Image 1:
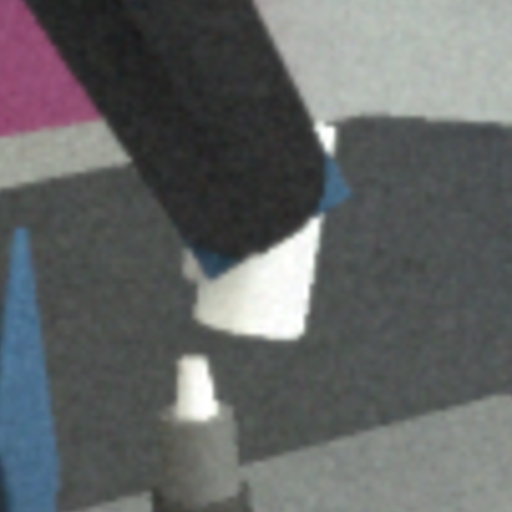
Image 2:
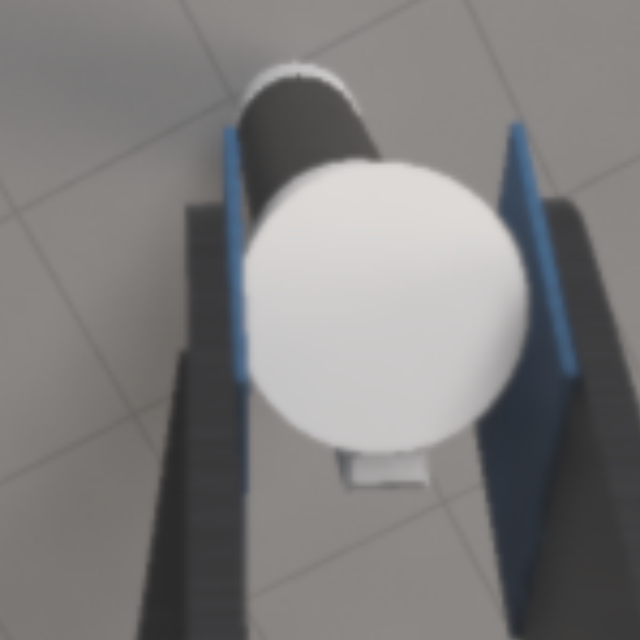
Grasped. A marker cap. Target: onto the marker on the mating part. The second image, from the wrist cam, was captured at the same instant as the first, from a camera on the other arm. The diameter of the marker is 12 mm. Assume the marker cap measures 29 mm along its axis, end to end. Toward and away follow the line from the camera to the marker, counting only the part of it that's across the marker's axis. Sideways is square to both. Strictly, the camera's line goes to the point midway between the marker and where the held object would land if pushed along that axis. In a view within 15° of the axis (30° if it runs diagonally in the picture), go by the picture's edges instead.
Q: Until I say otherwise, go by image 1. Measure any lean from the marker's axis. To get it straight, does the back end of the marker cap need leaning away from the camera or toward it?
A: Toward the camera
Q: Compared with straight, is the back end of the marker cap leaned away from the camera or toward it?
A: Away from the camera
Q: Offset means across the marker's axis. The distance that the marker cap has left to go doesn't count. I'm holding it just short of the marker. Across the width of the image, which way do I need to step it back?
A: To the left.
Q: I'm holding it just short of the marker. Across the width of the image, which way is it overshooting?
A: To the right.
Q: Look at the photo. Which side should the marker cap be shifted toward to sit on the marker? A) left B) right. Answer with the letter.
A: A
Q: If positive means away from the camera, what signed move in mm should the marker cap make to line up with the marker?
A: -3.4 mm
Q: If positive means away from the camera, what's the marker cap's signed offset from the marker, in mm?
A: +3.4 mm
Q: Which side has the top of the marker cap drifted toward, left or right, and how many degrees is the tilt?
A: Right, 11°
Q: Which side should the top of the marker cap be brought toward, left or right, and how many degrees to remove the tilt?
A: Left, 11°
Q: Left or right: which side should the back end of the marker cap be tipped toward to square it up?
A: Left
